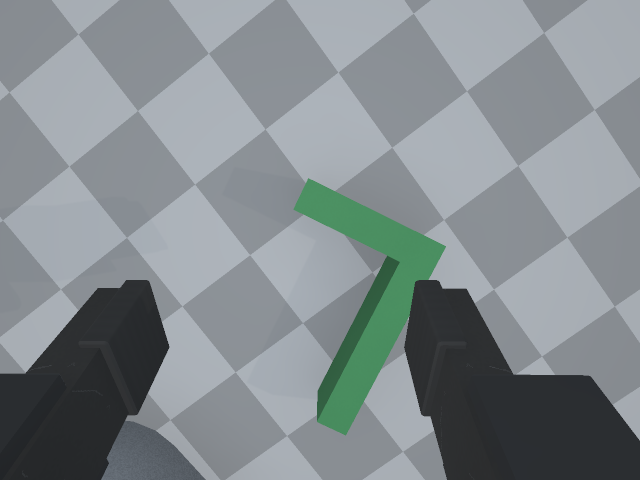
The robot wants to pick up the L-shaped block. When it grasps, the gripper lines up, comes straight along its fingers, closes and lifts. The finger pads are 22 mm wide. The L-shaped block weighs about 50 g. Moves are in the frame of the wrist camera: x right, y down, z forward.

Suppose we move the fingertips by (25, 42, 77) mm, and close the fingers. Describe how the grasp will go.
It's held firmly, and lifts cleanly.
